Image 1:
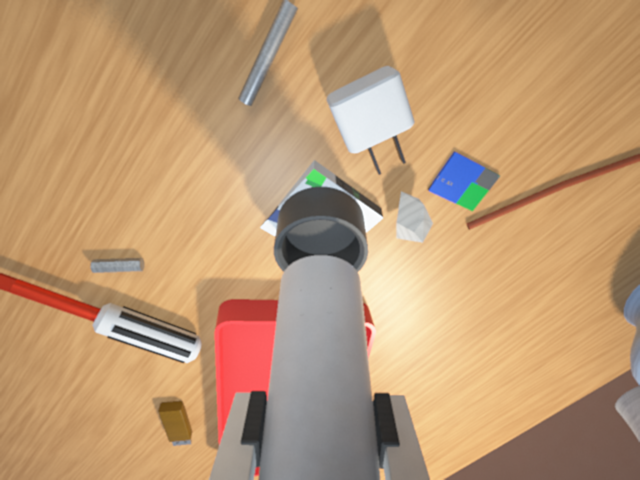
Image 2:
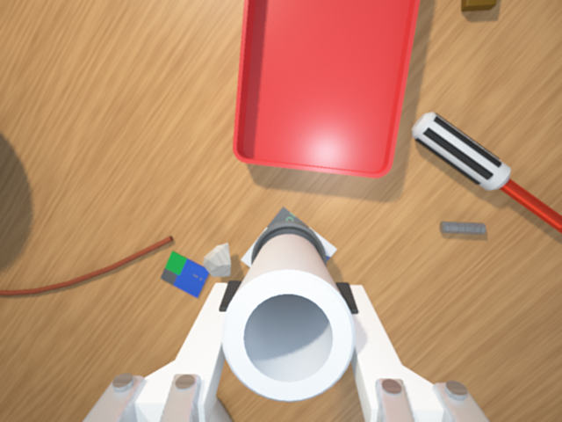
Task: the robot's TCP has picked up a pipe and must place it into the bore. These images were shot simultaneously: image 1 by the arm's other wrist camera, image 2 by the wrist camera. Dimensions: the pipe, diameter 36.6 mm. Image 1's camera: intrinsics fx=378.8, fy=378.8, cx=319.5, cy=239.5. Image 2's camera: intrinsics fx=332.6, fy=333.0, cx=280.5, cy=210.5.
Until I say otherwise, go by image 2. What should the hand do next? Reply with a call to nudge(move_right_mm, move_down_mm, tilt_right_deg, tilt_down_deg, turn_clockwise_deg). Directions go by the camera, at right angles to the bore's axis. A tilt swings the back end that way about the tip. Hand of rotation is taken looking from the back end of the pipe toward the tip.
nudge(0.1, 0.5, 0, 0, 0)
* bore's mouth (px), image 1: [320, 253]
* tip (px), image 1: [320, 284]
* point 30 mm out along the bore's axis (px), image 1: [320, 300]
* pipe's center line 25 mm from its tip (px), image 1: [320, 329]
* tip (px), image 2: [288, 266]
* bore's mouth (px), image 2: [288, 260]
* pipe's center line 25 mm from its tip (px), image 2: [288, 276]
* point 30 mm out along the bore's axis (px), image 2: [288, 271]
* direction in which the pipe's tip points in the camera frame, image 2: [0.02, -0.03, 1.00]
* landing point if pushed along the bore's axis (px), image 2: [288, 260]
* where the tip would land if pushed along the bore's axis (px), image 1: [320, 254]
